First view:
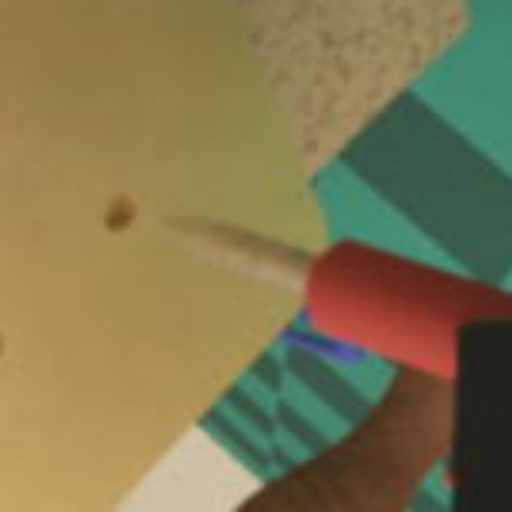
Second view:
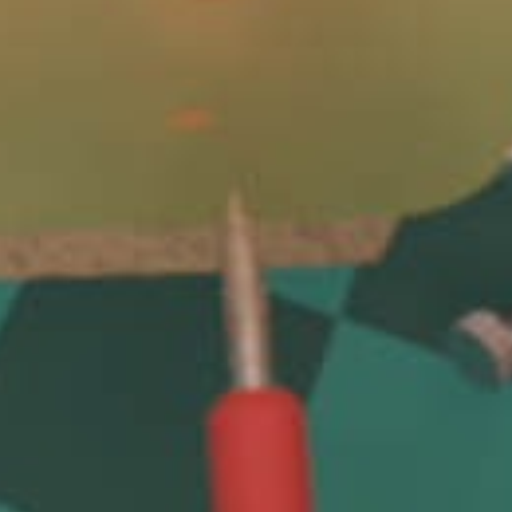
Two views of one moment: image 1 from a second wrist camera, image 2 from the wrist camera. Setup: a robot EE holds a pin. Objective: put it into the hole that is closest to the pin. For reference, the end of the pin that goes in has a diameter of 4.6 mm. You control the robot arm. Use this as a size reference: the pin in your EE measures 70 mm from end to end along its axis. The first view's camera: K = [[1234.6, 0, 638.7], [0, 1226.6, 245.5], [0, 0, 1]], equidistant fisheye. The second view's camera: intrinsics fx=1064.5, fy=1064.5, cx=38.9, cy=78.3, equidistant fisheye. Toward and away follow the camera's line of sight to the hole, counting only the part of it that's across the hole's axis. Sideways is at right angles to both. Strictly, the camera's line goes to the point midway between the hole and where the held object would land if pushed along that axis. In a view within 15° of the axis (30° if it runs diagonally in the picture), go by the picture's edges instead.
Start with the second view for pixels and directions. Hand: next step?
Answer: Swing the pin's tail end 12° towards the camera, pivoting on its tip. Move the pin 3.8 mm left and 1.6 mm towards the camera. Then push it straight in.
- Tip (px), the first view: (161, 221)
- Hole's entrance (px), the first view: (120, 212)
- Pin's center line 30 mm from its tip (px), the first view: (381, 301)
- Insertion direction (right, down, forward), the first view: [-0.82, -0.44, 0.38]
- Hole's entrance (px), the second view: (190, 118)
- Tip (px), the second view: (234, 191)
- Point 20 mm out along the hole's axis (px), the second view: (208, 274)
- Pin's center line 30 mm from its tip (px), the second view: (259, 462)
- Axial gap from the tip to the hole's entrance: 9.4 mm
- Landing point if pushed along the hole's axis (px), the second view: (224, 121)
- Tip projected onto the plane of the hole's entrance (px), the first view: (113, 187)

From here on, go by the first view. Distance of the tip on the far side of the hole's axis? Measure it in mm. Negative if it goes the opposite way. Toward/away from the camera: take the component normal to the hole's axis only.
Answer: -3.6

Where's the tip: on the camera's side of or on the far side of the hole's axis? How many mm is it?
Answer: Camera's side, 3.6 mm
